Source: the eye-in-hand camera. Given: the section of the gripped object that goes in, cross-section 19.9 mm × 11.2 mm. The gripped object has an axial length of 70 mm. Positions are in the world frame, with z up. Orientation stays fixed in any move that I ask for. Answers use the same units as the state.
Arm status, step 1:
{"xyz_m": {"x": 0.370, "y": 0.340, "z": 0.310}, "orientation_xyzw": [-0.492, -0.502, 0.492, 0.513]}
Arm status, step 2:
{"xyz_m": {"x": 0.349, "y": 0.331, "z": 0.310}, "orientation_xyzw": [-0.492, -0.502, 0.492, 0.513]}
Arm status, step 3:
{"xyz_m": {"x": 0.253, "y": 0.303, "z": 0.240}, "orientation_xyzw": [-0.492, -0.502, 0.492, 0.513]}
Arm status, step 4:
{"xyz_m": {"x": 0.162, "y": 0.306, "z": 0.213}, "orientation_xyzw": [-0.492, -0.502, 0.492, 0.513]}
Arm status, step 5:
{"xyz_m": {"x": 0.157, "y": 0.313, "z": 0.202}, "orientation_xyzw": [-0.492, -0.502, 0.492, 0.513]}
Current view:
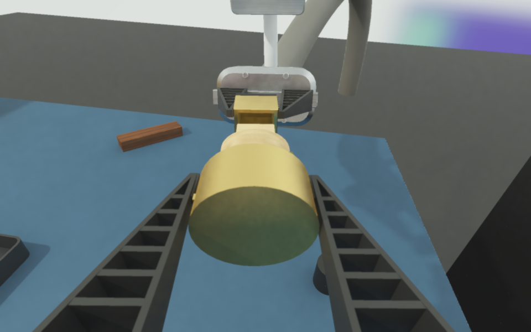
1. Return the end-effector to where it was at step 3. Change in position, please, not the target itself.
{"x": 0.096, "y": -0.010, "z": 0.038}
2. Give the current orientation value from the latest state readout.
[-0.492, -0.502, 0.492, 0.513]
